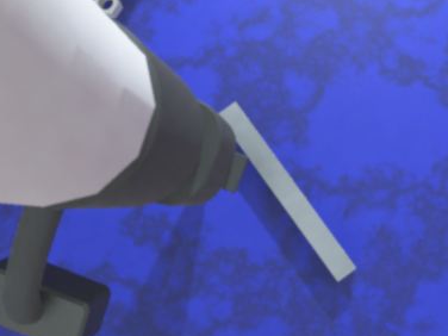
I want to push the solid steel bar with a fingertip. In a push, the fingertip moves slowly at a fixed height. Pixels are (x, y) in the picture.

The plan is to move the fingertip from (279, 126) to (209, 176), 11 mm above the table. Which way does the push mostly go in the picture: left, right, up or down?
left

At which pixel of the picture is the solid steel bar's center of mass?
(286, 190)

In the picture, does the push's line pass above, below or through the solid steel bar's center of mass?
Above it

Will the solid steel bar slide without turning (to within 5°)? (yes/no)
no
